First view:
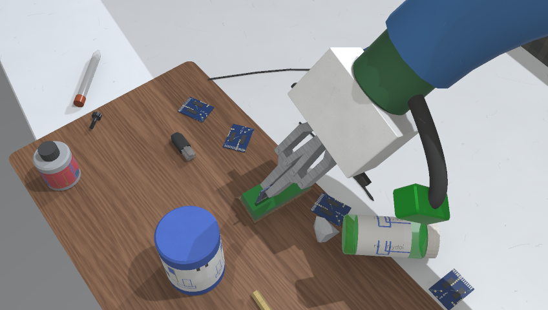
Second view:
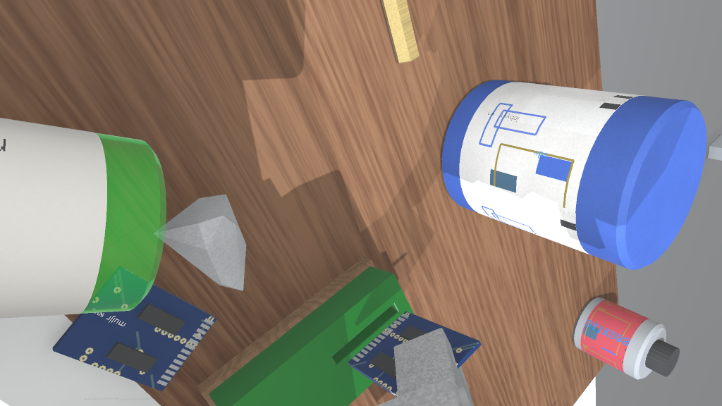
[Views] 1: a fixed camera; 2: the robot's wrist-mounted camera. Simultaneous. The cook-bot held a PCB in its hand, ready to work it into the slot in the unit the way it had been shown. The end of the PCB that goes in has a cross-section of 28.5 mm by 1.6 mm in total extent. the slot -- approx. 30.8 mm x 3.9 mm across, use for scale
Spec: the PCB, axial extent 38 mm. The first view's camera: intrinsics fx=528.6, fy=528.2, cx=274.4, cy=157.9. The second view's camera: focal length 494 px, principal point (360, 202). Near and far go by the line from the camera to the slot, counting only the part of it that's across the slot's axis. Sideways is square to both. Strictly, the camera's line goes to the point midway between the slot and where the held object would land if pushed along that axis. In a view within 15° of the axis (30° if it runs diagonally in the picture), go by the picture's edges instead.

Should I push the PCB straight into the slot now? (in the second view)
Yes. It's lined up and straight, so push it straight in.
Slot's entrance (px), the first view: (266, 198)
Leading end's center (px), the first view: (267, 196)
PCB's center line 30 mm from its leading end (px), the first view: (271, 187)
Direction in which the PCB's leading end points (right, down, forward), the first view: [-0.15, 0.38, 0.91]
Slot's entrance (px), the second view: (366, 333)
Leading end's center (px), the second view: (378, 337)
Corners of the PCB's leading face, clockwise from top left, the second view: (347, 362), (405, 310), (407, 314), (349, 365)
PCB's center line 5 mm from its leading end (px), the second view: (386, 341)
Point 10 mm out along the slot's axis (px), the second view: (381, 341)
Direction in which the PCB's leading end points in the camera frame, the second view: [-0.51, -0.05, 0.86]
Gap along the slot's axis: 7.2 mm
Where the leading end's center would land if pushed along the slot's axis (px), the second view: (368, 331)
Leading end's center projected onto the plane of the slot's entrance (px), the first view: (266, 198)

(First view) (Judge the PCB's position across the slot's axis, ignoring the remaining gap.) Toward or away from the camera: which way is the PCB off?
Toward the camera

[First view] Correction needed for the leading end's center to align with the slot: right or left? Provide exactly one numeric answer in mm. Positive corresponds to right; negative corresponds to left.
0.3
